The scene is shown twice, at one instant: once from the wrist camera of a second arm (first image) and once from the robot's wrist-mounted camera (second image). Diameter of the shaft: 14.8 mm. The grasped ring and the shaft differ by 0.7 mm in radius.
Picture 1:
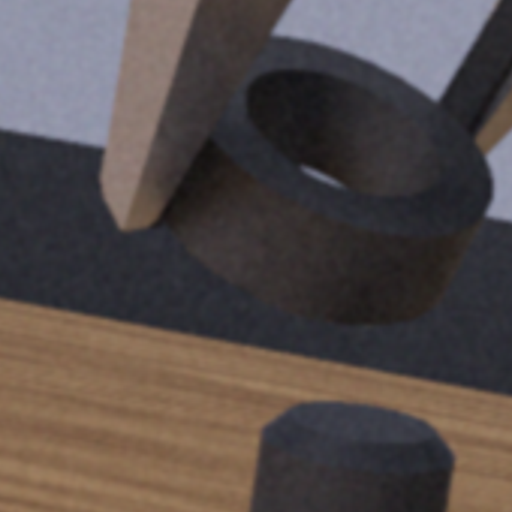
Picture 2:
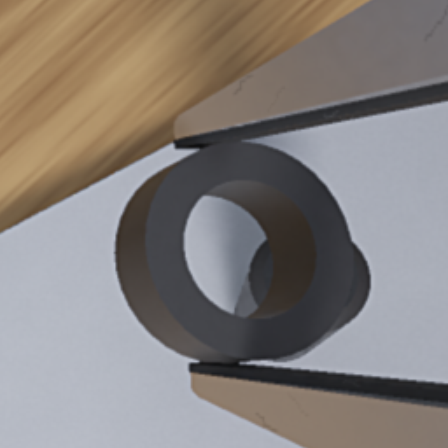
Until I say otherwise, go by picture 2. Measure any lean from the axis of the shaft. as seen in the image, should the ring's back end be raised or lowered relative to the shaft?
it should be raised.
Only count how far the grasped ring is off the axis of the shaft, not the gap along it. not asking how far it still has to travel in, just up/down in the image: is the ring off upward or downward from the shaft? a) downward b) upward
b
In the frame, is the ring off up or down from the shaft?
up
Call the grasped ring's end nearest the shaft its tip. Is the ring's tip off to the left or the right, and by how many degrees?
The left, 27°
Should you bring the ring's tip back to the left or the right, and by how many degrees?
The right, 27°
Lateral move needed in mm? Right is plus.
12 mm
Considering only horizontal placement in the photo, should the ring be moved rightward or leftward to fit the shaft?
It should be moved rightward.
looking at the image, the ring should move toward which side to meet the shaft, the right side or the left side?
the right side
